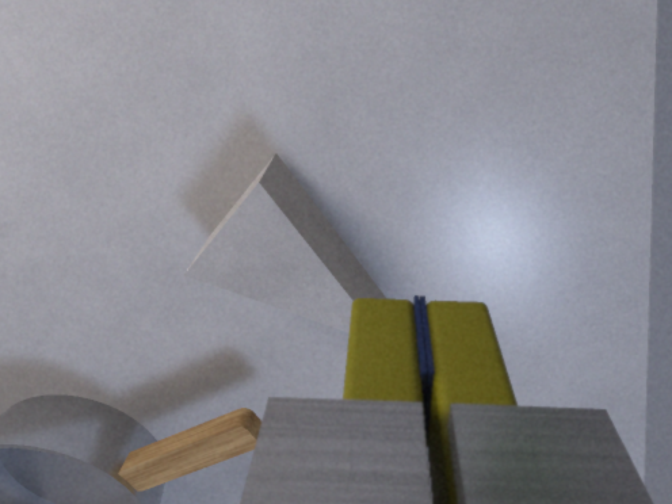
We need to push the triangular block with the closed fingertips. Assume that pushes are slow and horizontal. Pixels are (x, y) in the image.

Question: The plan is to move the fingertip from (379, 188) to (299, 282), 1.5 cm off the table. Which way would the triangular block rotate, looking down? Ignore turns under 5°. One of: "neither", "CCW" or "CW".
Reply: CW
